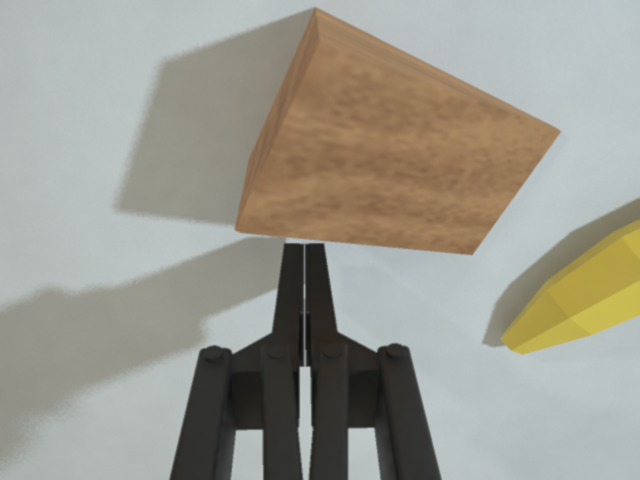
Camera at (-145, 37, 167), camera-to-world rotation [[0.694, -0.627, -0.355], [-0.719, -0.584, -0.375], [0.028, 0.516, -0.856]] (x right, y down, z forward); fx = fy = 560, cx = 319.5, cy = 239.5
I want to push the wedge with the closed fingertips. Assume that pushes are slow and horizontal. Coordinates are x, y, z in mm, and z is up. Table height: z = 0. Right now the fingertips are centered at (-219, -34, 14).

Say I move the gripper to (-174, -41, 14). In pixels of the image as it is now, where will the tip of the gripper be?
(422, 190)

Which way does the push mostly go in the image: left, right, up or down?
right

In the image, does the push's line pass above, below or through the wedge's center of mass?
Below it

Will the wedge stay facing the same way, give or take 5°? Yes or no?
No

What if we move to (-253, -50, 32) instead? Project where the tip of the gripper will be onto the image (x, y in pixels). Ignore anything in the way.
(269, 388)
